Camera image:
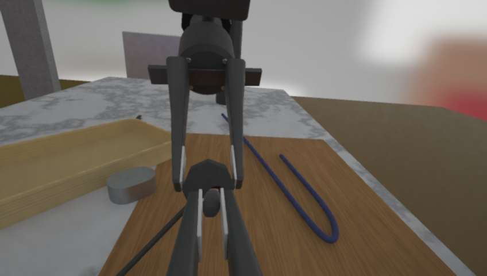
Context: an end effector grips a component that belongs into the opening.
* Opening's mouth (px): (216, 188)
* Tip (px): (213, 189)
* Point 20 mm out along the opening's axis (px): (217, 197)
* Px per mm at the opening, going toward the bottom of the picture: 1.6
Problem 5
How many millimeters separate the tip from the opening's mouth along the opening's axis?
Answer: Hard to tell from nearly end-on: about 0 to 11 mm. A look from the side would settle it.
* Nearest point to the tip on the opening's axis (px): (216, 189)
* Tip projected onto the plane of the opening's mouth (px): (213, 188)
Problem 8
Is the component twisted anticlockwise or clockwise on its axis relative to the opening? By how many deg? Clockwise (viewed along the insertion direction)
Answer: Unclear from this view: probably between 19° clockwise and 9° anticlockwise. A closer look or another angle would help.
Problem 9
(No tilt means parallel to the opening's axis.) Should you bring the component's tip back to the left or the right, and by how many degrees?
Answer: The left, 4°
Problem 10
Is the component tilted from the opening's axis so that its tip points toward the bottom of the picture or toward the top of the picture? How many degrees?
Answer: 0°
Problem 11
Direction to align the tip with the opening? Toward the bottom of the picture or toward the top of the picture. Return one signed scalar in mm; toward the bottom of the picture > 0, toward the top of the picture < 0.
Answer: -0.3
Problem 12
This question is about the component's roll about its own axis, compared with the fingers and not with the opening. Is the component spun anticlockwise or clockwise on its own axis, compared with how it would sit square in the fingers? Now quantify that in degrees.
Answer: Unclear from this view: somewhere between 10° clockwise and 18° anticlockwise. I'd look again from closer, or from another side.
